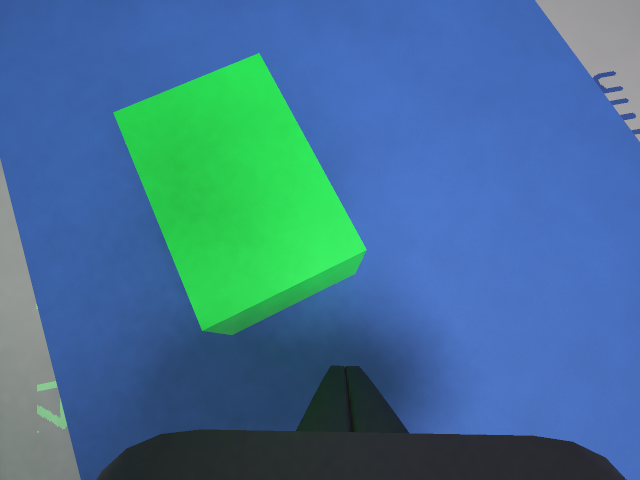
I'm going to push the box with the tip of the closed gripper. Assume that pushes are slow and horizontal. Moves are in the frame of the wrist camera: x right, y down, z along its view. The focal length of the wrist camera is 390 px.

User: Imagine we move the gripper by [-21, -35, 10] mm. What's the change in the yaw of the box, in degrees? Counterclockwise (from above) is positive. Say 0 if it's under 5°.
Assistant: 0

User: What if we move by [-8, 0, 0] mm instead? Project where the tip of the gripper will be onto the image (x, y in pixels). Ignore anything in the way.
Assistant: [319, 370]

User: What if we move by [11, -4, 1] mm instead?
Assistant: [378, 356]
